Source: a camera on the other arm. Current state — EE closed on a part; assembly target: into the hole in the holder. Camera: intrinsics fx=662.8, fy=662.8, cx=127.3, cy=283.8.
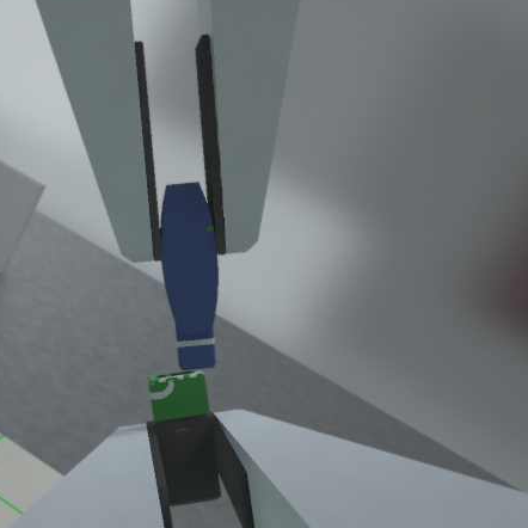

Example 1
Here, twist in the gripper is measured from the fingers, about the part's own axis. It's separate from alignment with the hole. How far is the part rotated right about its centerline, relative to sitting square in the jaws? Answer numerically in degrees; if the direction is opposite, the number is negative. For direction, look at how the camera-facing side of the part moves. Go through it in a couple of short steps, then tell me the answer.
Across its tip, its midline runs from [181, 369] to [214, 366]
Square in the fingers, that would run from [181, 369] to [214, 366]
So it's rolled about 0°
=> 0

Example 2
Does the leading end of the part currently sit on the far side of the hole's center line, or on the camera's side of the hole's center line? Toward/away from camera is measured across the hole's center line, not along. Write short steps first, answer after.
Tip at [197, 368], hole at [175, 374]
Gap along the axis ≈ 2.3 mm
Pushed straight in, it lands at [199, 381]
Its miss has a component of 9.8 px towards the camera
Scale that way ≈ 1.33 px/mm
Offset = 9.8 / 1.33 = 7.4 mm
=> Camera's side

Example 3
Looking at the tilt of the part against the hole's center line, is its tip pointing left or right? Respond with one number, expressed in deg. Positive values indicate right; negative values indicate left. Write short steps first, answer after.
Tip at [197, 368]
30 mm back along its center line: [183, 193]
If it were straight, that would be at [173, 194]
The difference has a component of 9.4 px right
At about 6.01 px/mm, that's 9.4 / 6.01 = 1.6 mm
Its tail end leans asin(1.6 / 30) = 3° that way, so its tip points left
=> -3

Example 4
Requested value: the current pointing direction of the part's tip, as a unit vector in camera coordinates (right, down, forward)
[0.10, 0.99, 0.13]
